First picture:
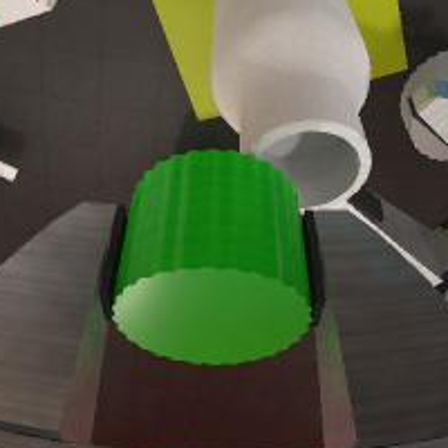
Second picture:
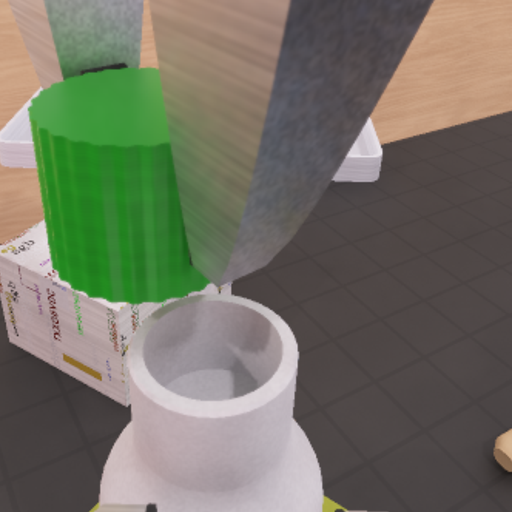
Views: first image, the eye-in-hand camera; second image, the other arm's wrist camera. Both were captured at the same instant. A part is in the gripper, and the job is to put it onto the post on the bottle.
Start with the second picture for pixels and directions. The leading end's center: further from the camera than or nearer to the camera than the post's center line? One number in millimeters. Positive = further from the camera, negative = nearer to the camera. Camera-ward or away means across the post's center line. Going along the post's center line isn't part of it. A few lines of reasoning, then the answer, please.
The second picture: leading end at [146, 244], post at [213, 346]
The first picture: leading end at [215, 209], post at [306, 172]
Let g be the gap along the axis, d the offset away from the second picture's camera, and s the offset to the right in the second picture
s ≈ -11.7 mm
In the second picture it looks 19.0 mm out along the axis: 0.72 g + 0.69 d + 0.05 s = 19.0
In the first picture it looks 5.1 mm out along the axis: 0.7 g - 0.5 d - 0.51 s = 5.1
Solving: g = 10.9 mm, d = 17.0 mm
Answer: 17.0
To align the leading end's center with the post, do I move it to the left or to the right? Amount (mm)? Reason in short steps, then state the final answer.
Leading end at [146, 244], post at [213, 346]
Gap along the axis ≈ 10.8 mm
Pushed straight on, it lands at [149, 288]
Its miss has a component of 62.2 px to the left
Scale that way ≈ 5.33 px/mm
Offset = 62.2 / 5.33 = 11.7 mm
Answer: 11.7 mm right
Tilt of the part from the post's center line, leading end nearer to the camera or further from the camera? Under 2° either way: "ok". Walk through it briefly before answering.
If it were straight, the part would be seen about 56° from end-on
It's seen about 56° from end-on
Its rear end leans 56 - 56 = 0°
Answer: ok
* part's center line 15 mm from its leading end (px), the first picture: [213, 263]
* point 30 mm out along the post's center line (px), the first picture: [323, 276]
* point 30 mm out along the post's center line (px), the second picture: [214, 201]
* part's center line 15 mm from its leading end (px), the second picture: [142, 174]
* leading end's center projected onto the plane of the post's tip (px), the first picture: [216, 175]
